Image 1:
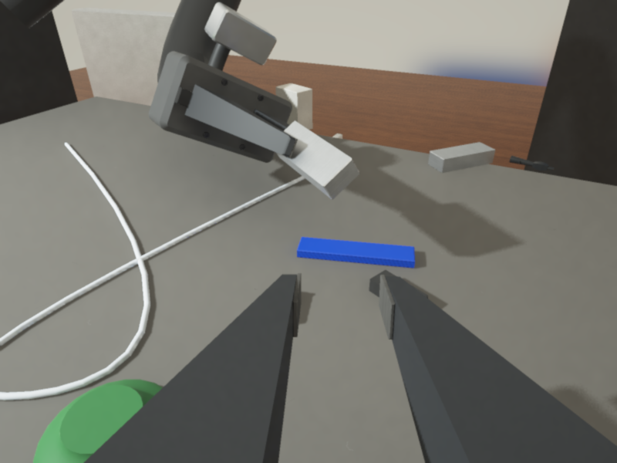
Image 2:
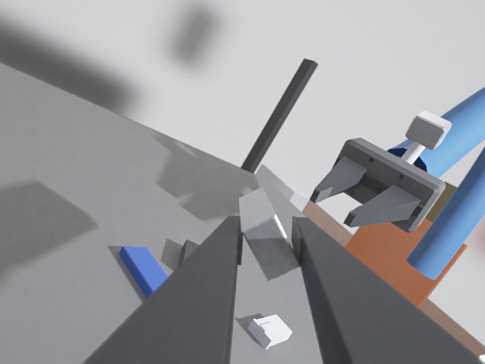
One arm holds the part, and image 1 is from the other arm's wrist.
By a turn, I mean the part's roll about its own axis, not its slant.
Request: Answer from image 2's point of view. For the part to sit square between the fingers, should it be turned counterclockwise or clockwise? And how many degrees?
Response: 27° clockwise
